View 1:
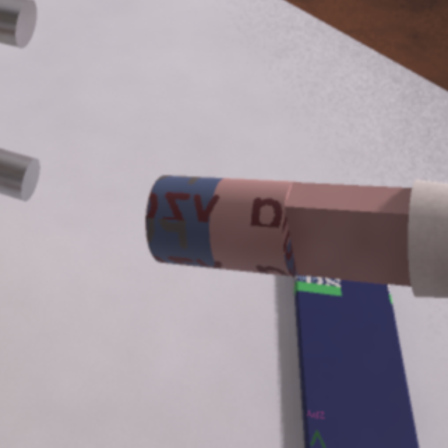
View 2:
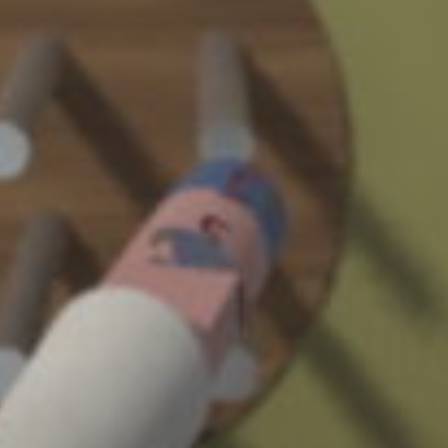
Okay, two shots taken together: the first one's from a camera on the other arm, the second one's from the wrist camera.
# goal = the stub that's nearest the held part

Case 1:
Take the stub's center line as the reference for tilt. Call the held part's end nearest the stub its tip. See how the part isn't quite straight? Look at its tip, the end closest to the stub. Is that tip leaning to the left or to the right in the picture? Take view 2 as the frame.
Right

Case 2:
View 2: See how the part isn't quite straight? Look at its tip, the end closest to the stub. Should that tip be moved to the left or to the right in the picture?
Left

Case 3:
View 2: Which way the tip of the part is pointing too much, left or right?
It points too much to the right.
